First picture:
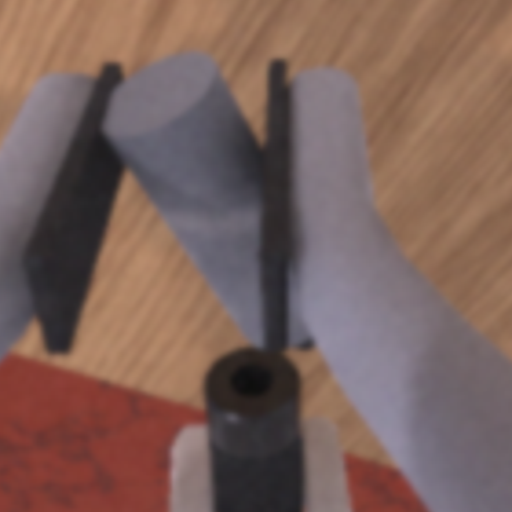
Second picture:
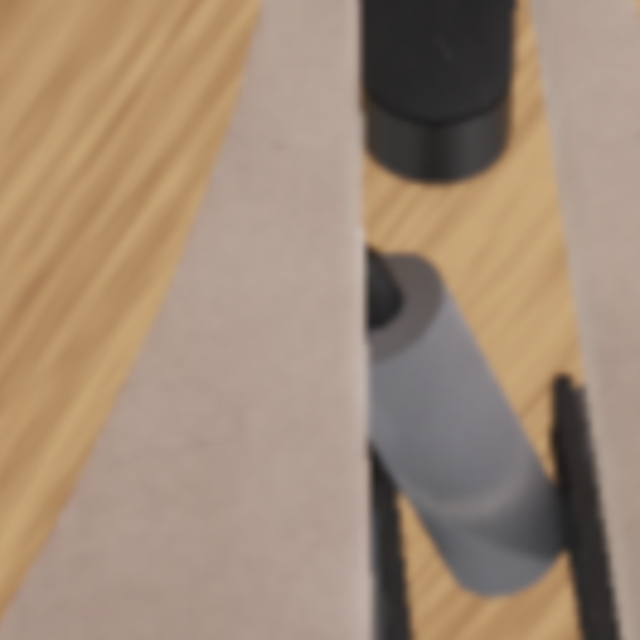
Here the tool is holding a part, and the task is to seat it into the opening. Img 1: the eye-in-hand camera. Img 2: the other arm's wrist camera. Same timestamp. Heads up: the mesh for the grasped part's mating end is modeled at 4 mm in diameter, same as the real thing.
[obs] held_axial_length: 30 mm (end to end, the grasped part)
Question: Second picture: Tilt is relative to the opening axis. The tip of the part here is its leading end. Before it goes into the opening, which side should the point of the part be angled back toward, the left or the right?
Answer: It should be angled back toward the right.
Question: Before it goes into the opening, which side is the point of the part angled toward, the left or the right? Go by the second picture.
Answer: It's angled toward the left.
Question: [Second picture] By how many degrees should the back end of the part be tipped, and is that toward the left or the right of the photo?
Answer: 21.7°, toward the left.
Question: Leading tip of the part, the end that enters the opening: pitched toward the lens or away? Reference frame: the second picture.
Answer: Away
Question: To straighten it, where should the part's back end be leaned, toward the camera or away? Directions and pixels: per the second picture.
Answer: It should be leaned away from the camera.
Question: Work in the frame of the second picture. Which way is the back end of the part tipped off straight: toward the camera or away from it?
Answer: The back end is tipped toward the camera.
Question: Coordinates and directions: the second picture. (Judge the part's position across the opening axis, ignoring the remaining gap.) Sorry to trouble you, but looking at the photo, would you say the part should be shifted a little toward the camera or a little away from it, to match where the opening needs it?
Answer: away
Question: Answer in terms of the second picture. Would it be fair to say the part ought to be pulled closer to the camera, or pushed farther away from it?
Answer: pushed
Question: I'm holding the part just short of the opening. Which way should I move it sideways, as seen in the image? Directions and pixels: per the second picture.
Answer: Right.
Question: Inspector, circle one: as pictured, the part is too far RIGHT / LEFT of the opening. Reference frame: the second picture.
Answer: Left
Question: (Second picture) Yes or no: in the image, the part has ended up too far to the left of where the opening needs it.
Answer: Yes
